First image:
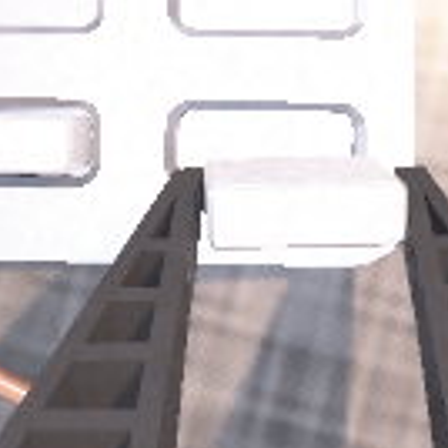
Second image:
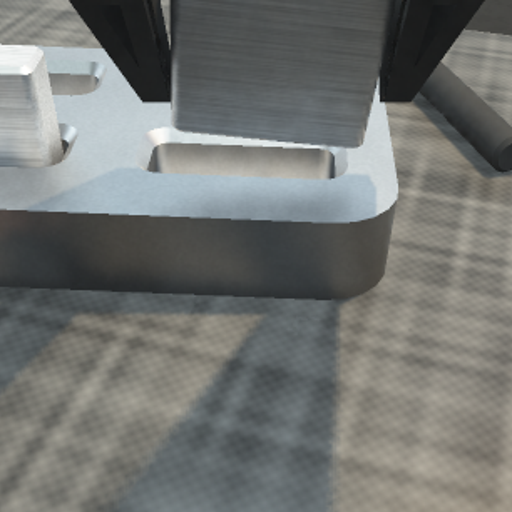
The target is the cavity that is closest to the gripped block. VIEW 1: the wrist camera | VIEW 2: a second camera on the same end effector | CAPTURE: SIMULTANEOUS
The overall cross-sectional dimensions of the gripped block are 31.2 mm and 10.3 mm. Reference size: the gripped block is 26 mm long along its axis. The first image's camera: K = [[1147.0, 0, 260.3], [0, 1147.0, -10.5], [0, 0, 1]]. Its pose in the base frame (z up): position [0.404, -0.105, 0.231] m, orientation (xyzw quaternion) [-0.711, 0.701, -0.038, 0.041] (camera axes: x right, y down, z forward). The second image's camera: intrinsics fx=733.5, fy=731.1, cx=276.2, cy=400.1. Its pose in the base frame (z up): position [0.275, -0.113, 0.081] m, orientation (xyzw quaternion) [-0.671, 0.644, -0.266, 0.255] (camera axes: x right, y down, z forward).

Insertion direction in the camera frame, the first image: [0.00, 0.11, 0.99]
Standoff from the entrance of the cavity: 0.86 cm
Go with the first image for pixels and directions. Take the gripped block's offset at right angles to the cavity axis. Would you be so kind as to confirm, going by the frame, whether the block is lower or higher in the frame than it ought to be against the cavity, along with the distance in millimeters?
Lower, 6.6 mm
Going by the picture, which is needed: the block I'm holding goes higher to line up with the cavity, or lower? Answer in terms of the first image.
higher
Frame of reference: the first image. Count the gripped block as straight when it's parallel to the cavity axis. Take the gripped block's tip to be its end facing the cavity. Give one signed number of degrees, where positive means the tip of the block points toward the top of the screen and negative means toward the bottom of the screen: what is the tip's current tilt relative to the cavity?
7
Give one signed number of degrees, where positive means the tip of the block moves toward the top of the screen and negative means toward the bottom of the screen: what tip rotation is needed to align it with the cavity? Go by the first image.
-7
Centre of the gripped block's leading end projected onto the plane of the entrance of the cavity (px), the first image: [290, 182]
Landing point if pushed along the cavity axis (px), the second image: [267, 172]
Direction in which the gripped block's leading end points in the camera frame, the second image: [-0.11, 0.58, 0.81]
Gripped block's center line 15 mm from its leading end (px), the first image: [300, 202]
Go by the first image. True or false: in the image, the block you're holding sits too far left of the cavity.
False
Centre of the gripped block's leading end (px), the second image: [268, 125]
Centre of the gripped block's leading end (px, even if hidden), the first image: [291, 184]
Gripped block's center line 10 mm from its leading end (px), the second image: [274, 67]
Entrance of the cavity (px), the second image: [242, 152]
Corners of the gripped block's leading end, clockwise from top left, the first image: [208, 163], [373, 159], [373, 206], [208, 210]
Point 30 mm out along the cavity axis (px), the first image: [265, 150]
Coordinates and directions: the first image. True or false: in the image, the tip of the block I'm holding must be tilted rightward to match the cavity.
True
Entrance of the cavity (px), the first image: [265, 146]
